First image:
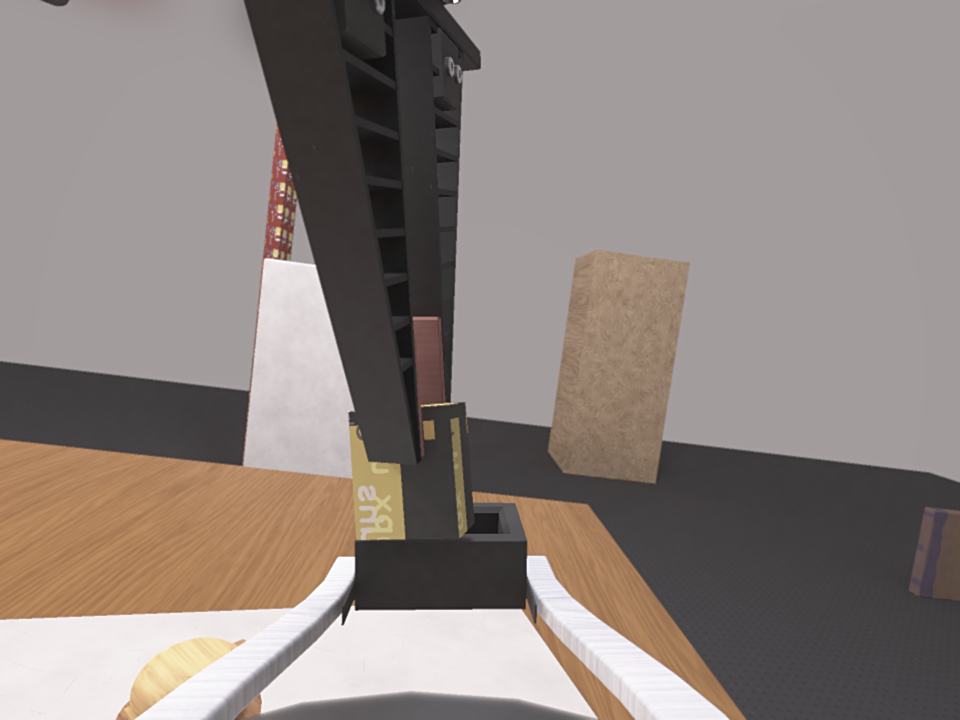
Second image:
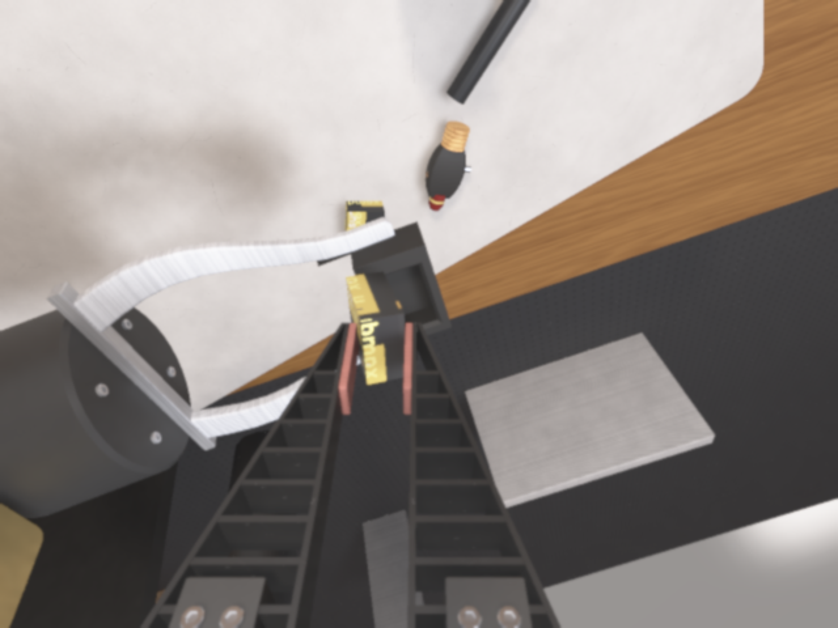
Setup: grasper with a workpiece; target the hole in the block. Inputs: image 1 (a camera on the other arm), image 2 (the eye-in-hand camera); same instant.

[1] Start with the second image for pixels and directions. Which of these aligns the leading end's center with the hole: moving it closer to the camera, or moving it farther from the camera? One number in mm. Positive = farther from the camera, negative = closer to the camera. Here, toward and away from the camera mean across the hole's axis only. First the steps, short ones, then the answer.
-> The second image: leading end at (367, 304), hole at (408, 302)
The first image: leading end at (417, 531), hole at (448, 519)
Let g be the gap along the axis, d the offset away from the second image's camera, and s the offset to the right in the second image
s ≈ -16.9 mm
In the second image it looks -3.4 mm out along the axis: 0.62 g + 0.78 d + 0.05 s = -3.4
In the first image it looks -3.1 mm out along the axis: 0.93 g - 0.06 d + 0.35 s = -3.1
Solving: g = 2.7 mm, d = -5.4 mm
So: 5.4

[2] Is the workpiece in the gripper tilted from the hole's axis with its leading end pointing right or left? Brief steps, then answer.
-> Leading end at (367, 304)
30 mm back along its center line: (383, 344)
If it were straight, that would be at (374, 353)
The difference has a component of 10.4 px right
At about 2.75 px/mm, that's 10.4 / 2.75 = 3.8 mm
Its tail end leans asin(3.8 / 30) = 7° that way, so its leading end points left
So: left

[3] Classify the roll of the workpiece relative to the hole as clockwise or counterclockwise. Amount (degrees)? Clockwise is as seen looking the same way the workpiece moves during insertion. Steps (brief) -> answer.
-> Across its leading end, its midline runs from (349, 307) to (385, 301)
Matched to the hole, that would run from (350, 311) to (384, 297)
So it's rolled about 16° clockwise
So: clockwise, 16°

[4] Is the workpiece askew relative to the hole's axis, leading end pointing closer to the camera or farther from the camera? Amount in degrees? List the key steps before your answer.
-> If it were straight, the workpiece would be seen about 38° from end-on
It's seen about 32° from end-on
Its tail end leans 38 - 32 = 6° closer to the camera, so its leading end points farther from the camera
So: farther, 6°
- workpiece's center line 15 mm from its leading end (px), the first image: (413, 475)
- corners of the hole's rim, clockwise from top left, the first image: (397, 508), (499, 508), (504, 531), (390, 532)
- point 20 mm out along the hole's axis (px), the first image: (448, 453)
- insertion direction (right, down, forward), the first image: [-0.02, 1.00, 0.08]
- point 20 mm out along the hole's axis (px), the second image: (415, 333)
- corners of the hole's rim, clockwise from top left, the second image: (374, 281), (419, 266), (438, 321), (398, 335)
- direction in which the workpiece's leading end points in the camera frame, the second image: [-0.28, -0.51, 0.82]
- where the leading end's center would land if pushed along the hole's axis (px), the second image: (366, 300)
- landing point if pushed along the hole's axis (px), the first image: (417, 541)

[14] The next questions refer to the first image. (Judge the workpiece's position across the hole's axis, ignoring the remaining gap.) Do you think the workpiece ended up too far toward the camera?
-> Yes

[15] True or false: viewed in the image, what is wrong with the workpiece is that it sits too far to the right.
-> False

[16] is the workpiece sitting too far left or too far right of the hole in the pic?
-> too far left
